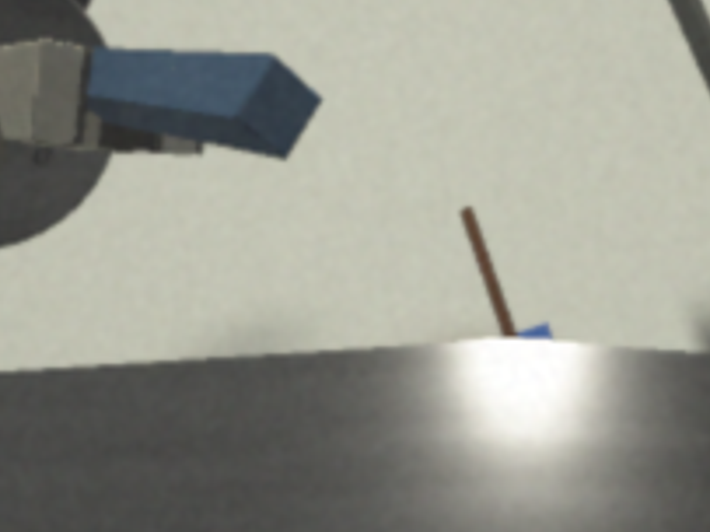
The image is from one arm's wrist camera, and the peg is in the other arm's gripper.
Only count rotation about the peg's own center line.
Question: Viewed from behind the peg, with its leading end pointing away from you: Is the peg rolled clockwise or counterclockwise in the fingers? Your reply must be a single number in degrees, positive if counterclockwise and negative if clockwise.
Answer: +28
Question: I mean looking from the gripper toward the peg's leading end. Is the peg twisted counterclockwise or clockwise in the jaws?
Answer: Counterclockwise
